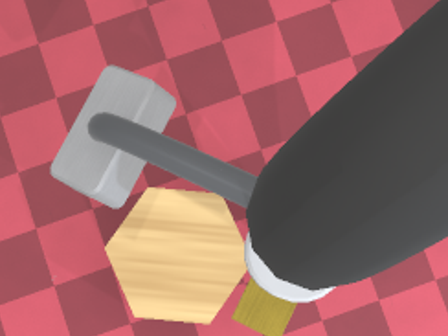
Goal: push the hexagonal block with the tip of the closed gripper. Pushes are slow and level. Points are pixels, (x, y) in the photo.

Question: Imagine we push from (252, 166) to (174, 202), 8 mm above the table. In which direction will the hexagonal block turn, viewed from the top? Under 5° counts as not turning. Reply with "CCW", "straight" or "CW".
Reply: CCW
